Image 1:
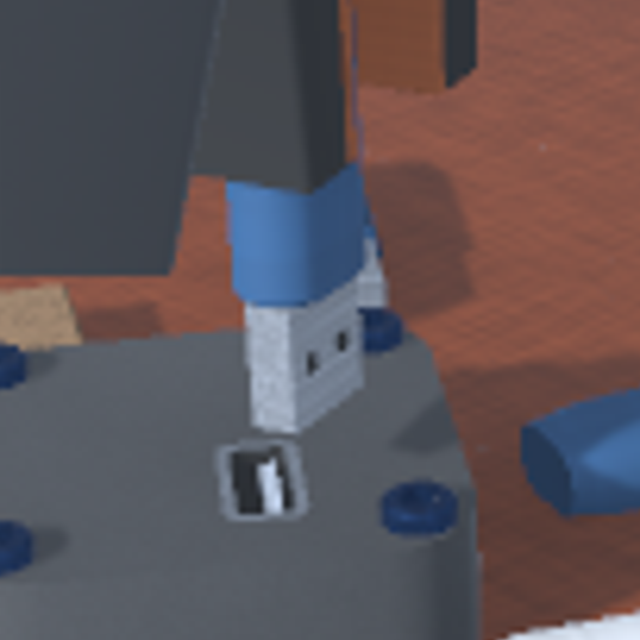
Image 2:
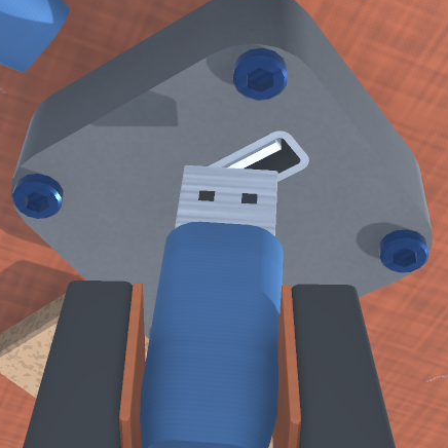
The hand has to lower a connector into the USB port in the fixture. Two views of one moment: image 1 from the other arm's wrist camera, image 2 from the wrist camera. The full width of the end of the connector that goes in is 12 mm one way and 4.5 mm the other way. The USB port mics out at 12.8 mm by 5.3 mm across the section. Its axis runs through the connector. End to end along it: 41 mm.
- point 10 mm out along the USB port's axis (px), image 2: (252, 219)
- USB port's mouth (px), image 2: (252, 169)
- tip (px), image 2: (230, 179)
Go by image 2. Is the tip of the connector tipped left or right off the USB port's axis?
right
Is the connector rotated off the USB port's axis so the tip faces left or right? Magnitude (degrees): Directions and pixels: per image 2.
right, 3°
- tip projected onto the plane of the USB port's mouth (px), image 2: (231, 147)
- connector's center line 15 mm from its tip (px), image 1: (299, 249)
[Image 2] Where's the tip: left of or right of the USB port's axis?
left
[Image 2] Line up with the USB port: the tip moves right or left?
right
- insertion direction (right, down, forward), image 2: [0.04, -0.57, 0.82]
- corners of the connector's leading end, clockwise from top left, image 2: (184, 163), (278, 169), (276, 195), (184, 189)
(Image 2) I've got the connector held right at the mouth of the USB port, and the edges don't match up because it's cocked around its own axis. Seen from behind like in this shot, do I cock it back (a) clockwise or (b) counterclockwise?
b
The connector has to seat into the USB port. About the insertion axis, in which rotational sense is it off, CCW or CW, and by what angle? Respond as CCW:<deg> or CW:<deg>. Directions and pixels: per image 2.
CW:36
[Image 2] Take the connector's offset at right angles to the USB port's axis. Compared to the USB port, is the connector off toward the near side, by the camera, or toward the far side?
Toward the near side, 4 mm.
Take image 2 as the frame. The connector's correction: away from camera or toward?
Away from the camera.
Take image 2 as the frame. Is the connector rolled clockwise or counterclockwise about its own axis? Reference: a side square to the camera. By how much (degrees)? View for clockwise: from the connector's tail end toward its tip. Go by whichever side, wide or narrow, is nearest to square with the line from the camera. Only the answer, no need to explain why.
counterclockwise, 3°
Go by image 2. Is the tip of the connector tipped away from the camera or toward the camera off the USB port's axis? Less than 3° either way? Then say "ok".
ok
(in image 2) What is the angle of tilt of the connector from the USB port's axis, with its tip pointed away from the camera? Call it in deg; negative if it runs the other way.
-2
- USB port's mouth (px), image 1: (261, 480)
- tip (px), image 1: (309, 407)
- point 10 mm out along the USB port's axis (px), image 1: (254, 380)
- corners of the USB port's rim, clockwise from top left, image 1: (226, 451), (284, 445), (297, 510), (237, 516)
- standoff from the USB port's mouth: 7 mm
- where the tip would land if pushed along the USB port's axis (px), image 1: (313, 474)
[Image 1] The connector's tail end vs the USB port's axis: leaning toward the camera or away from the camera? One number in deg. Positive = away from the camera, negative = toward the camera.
3
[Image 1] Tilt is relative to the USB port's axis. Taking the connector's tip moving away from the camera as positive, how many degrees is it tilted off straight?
-3°
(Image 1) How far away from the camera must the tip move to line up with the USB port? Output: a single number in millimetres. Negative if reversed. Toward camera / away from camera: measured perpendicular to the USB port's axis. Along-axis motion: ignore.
0
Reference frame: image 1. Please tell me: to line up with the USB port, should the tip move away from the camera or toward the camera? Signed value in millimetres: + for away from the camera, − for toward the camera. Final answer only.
0
